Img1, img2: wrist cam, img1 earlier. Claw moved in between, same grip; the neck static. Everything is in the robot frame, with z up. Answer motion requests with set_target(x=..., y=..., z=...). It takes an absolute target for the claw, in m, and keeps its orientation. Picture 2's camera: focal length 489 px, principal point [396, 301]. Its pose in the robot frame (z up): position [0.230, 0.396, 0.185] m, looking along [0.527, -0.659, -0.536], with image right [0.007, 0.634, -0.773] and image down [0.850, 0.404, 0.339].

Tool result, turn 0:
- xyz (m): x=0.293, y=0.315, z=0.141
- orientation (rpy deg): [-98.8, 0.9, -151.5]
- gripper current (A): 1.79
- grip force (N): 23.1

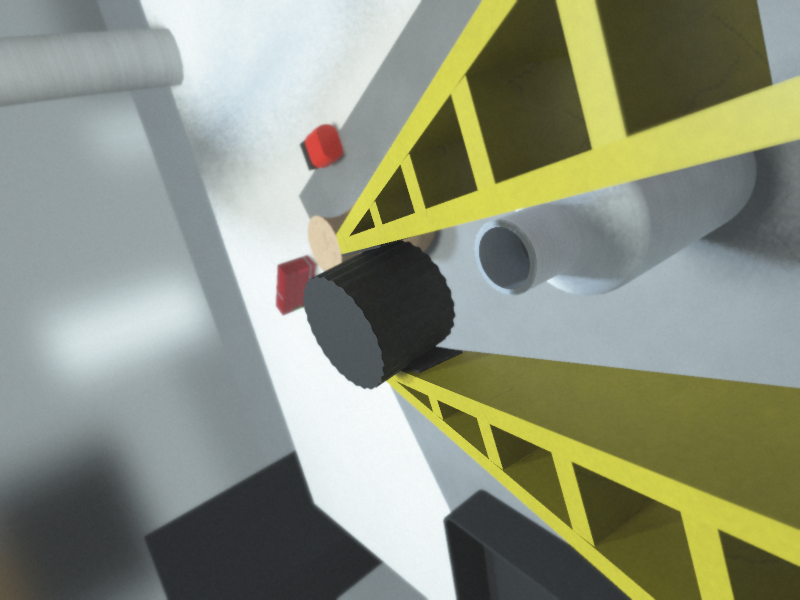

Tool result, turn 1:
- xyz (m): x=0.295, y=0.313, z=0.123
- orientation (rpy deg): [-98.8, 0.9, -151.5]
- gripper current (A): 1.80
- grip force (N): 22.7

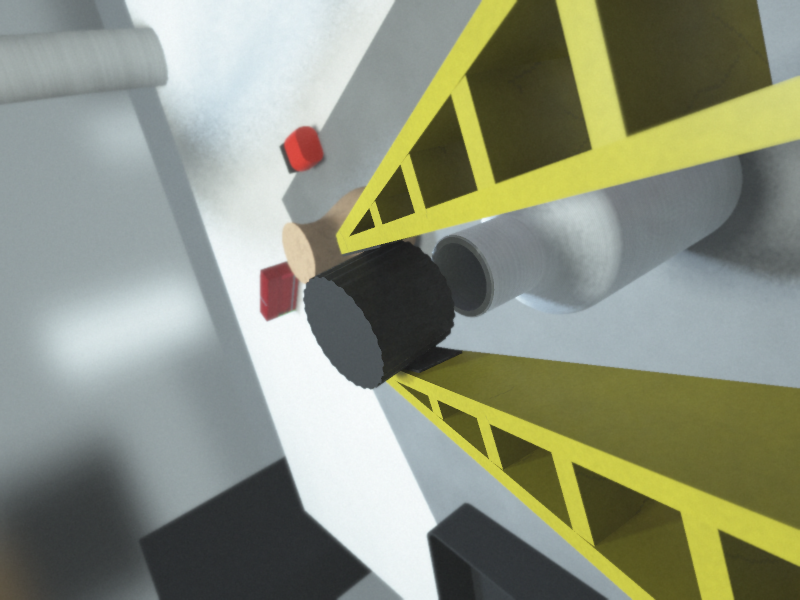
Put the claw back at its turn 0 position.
set_target(x=0.293, y=0.315, z=0.141)
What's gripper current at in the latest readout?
1.80 A
